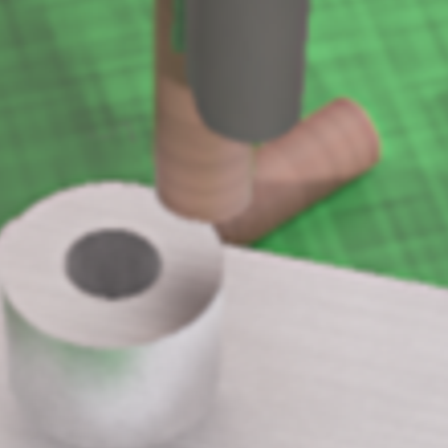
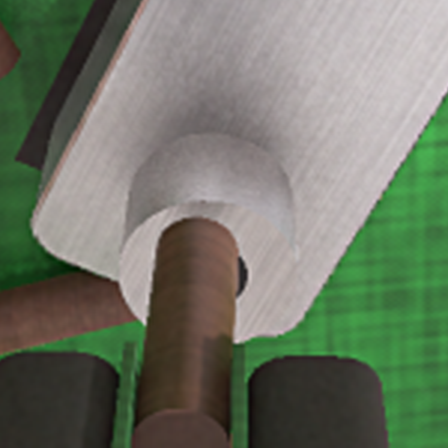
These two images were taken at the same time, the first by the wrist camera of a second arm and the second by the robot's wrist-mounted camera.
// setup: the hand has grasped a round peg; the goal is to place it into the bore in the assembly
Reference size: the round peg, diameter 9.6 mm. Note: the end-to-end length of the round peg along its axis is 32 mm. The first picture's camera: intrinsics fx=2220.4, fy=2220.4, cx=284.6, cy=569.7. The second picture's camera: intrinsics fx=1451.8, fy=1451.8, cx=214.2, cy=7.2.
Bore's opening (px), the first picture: (112,263)
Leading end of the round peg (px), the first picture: (203,188)
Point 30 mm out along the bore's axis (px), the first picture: (108,25)
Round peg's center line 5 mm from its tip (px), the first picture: (204,149)
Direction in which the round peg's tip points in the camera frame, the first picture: [-0.05, 0.60, 0.80]
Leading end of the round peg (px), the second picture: (197,251)
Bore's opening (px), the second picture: (208,275)
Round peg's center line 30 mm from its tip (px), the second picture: (181,433)
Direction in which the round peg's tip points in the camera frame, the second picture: [0.04, -0.44, 0.90]
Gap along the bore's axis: 7.6 mm
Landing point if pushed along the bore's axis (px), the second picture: (199,213)
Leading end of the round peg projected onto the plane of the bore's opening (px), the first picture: (201,243)
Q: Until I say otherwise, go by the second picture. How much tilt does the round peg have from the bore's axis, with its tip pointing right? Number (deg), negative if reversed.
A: +1
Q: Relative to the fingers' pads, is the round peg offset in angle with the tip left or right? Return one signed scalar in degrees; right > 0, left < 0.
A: +1
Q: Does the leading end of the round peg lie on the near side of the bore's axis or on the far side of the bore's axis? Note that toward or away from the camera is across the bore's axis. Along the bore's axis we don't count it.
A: Near side
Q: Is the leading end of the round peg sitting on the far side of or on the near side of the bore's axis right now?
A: Near side
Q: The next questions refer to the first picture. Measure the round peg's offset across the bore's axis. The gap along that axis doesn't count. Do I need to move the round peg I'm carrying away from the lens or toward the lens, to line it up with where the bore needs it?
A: I need to move it toward the lens.
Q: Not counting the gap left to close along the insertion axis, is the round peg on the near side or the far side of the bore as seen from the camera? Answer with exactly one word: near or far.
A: far
